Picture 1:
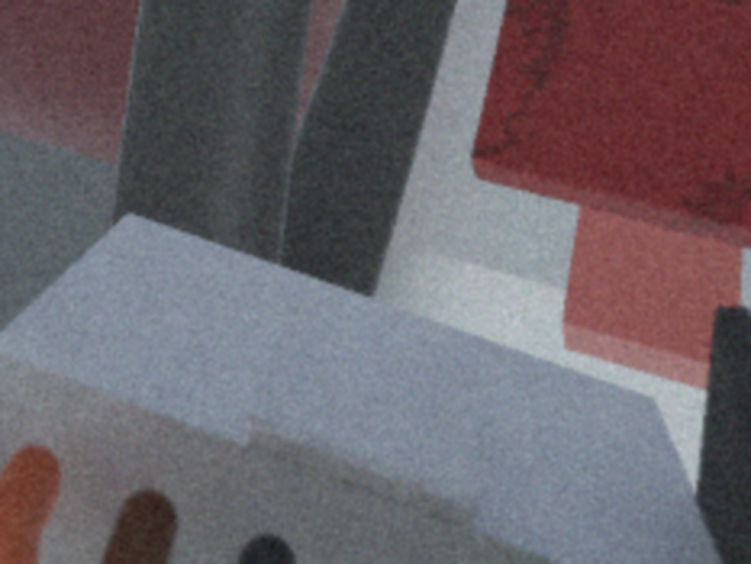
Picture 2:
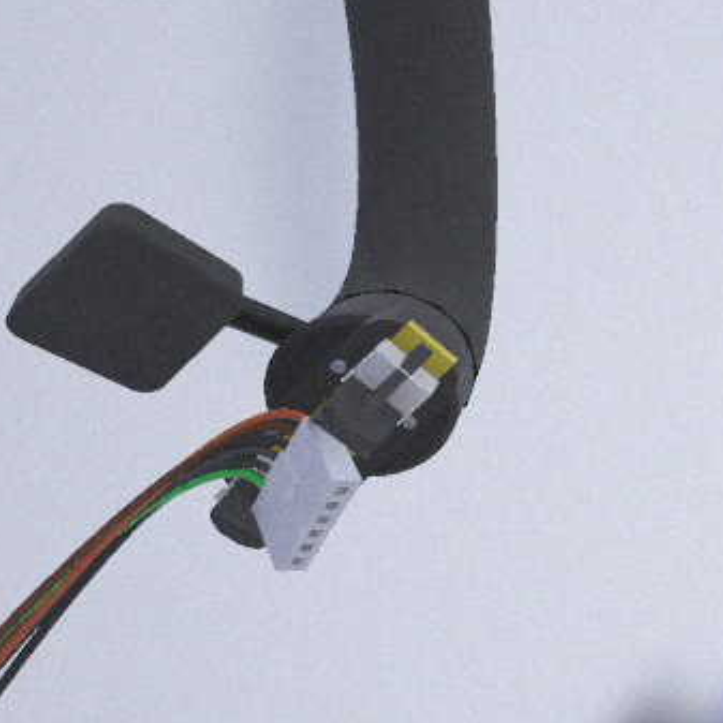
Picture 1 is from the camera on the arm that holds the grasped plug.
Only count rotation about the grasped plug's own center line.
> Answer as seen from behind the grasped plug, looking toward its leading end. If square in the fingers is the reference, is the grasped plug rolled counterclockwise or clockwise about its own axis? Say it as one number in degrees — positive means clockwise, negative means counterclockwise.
17

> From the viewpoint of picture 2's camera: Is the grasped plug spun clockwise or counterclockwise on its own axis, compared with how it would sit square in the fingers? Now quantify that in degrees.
Counterclockwise, 17 deg
